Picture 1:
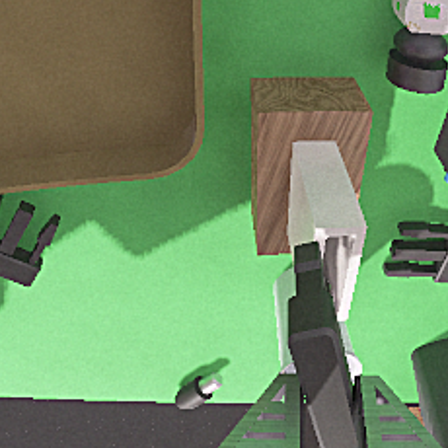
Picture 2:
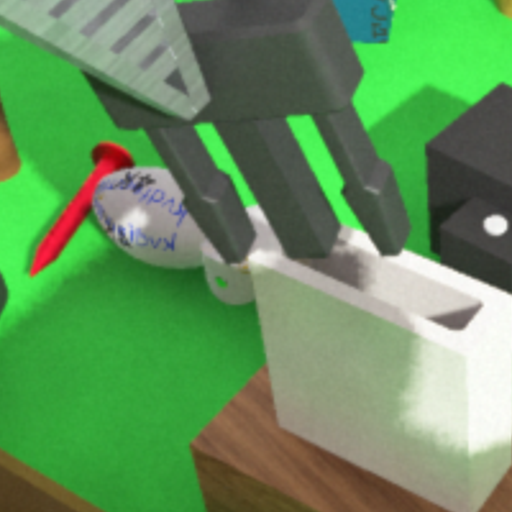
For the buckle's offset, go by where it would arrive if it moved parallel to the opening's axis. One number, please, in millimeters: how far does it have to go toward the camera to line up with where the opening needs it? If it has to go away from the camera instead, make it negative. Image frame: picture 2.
-1.1 mm
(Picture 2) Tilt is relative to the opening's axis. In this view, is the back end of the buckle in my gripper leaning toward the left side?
Yes
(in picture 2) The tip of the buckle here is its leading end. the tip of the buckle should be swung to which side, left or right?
left
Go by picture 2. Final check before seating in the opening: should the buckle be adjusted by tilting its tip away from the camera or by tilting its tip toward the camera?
It should be adjusted by tilting its tip 4° away from the camera.
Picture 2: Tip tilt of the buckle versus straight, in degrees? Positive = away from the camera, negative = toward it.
-4°
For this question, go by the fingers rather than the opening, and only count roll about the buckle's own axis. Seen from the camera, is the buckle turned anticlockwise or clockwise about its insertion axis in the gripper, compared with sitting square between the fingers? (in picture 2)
Anticlockwise
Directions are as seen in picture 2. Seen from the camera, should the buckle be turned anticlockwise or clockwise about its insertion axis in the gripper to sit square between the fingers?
Clockwise
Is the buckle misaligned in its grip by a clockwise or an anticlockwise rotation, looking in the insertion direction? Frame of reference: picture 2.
Anticlockwise
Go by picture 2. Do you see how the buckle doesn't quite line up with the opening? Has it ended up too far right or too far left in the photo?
It's ended up too far left.
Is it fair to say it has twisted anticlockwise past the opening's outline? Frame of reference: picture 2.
Yes
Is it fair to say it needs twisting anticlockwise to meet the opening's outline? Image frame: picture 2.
No
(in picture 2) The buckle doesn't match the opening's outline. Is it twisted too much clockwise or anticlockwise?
anticlockwise
